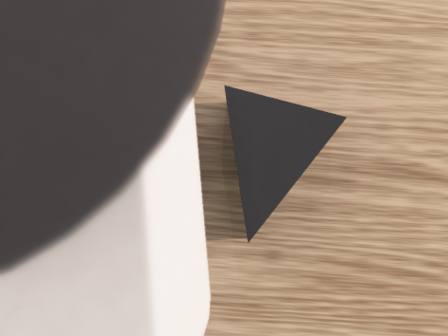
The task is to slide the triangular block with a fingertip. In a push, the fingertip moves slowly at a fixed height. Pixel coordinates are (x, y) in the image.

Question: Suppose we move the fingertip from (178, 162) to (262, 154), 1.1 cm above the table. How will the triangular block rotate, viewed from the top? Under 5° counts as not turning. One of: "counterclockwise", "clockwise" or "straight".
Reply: straight
